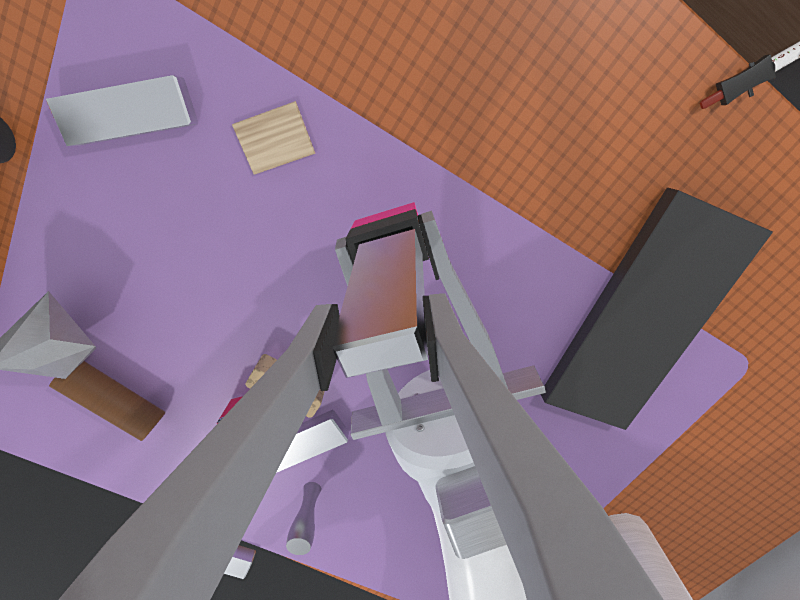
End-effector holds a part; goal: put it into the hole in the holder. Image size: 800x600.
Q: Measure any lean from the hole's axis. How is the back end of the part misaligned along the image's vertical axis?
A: Tilted down
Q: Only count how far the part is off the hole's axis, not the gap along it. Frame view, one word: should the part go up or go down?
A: down
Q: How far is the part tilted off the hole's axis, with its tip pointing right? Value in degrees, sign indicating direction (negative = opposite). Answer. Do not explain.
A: 1.0
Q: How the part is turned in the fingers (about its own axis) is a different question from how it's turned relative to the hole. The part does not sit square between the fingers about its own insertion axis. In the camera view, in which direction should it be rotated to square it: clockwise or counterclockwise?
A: Clockwise
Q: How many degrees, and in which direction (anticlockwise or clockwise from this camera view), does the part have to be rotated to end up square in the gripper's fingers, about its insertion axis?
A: 11.1°, clockwise
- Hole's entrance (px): (387, 249)
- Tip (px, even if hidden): (390, 248)
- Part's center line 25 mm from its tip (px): (388, 273)
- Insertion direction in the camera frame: [0.01, -0.37, 0.93]
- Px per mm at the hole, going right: 2.2
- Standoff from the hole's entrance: 0.0054 m
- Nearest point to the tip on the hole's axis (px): (387, 252)
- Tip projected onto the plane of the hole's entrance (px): (391, 245)
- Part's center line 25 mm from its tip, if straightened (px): (389, 264)
